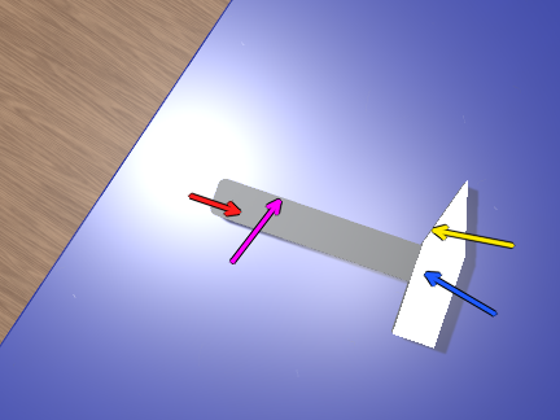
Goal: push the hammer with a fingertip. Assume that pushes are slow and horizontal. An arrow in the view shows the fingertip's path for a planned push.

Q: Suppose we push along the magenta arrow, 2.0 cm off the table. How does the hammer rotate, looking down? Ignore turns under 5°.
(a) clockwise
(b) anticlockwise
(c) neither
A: a

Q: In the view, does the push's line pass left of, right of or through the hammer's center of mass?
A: Left of it

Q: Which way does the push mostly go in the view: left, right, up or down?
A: up

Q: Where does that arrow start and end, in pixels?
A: From (232, 261) to (278, 201)
